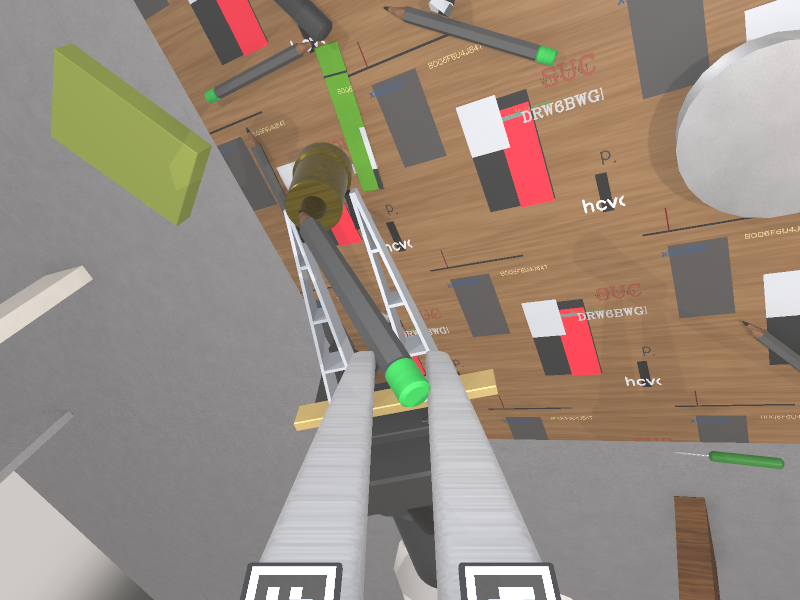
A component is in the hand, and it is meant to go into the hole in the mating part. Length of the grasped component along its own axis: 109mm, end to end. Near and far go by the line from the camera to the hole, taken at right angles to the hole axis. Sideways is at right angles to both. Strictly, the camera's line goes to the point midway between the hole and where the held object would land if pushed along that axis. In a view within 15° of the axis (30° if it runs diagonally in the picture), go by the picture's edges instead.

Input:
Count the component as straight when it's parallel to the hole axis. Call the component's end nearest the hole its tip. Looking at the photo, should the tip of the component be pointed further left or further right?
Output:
It should be pointed further right.

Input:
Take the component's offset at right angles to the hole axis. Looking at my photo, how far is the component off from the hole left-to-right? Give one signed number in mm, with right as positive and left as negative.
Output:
-5 mm

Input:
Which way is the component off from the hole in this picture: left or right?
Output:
left

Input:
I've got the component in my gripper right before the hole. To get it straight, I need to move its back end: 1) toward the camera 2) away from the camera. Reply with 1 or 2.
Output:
2

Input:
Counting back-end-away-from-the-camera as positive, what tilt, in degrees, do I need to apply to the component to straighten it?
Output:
9.7 degrees

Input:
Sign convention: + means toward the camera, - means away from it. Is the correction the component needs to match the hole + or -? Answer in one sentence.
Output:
The correction is +.

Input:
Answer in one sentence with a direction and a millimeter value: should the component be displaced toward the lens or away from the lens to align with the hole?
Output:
It should be displaced 2 mm toward the lens.

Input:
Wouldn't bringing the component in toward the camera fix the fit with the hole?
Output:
Yes
